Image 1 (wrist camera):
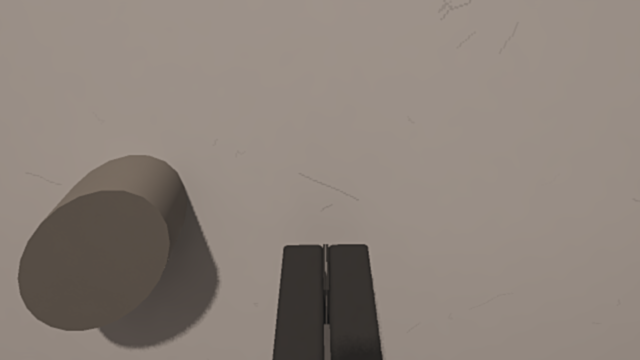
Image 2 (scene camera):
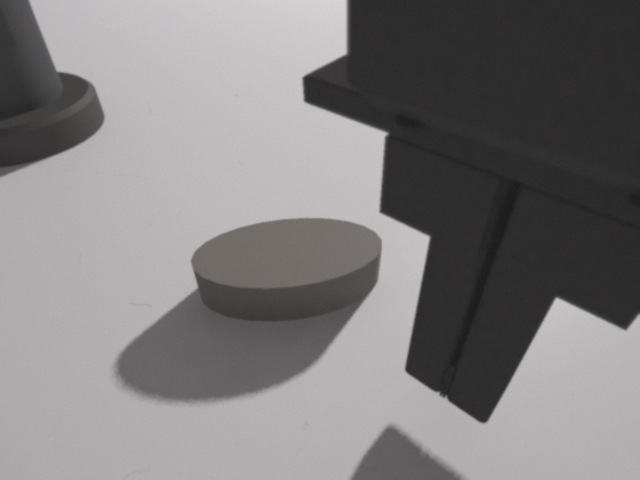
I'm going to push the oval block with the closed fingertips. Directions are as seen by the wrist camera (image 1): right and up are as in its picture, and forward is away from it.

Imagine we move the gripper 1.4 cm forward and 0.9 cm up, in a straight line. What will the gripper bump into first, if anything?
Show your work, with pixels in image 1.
Path of the gripper's tip: [325, 262] to [325, 226]
Height above the table: 1.2 cm to -0.5 cm
After 1.3 cm, a finger hits the table at [323, 251].
Answer: The table
